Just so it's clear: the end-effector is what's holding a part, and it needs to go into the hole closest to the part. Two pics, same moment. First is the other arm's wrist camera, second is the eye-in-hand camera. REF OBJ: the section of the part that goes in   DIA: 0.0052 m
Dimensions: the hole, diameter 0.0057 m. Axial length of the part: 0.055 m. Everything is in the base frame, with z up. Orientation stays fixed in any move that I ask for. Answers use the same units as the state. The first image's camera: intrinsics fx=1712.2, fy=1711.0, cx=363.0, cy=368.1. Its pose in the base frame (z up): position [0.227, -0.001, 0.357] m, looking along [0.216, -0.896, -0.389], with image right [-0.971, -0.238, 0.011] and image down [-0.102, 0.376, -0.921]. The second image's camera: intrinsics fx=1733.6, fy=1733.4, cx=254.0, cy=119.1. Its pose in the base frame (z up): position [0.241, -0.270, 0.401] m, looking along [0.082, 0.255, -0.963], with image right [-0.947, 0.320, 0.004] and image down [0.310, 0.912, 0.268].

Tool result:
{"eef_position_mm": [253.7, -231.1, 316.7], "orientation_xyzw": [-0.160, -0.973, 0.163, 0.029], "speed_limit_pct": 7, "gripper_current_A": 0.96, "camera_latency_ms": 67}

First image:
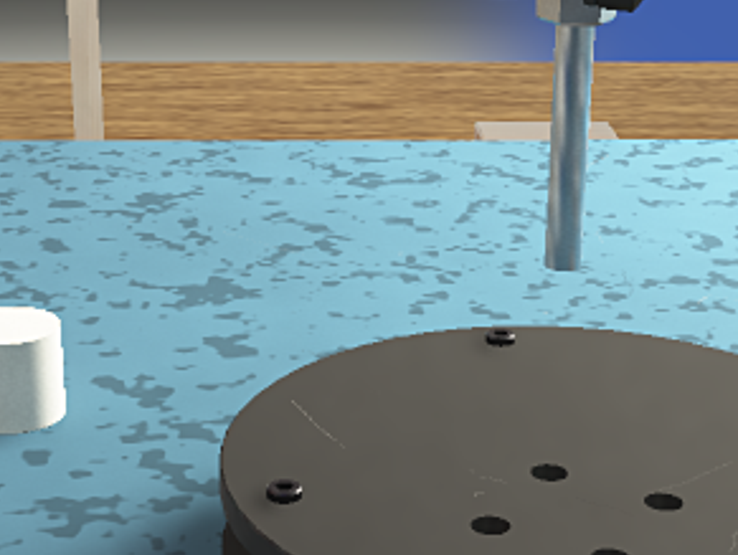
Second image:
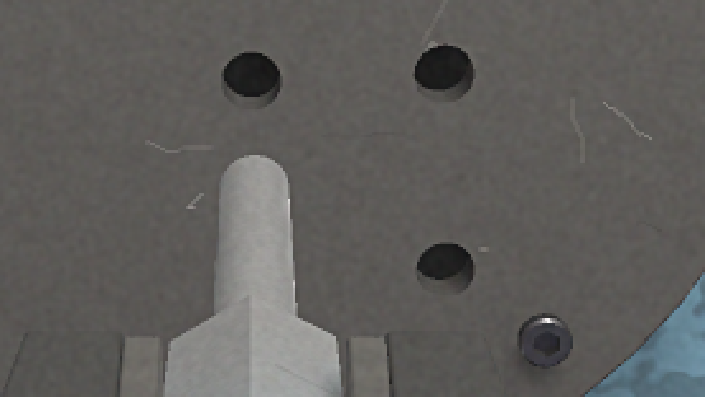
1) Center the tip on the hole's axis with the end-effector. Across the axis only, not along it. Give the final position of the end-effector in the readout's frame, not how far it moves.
[253.9, -231.1, 316.7]
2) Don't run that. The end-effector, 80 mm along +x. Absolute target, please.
[333.7, -231.1, 316.7]
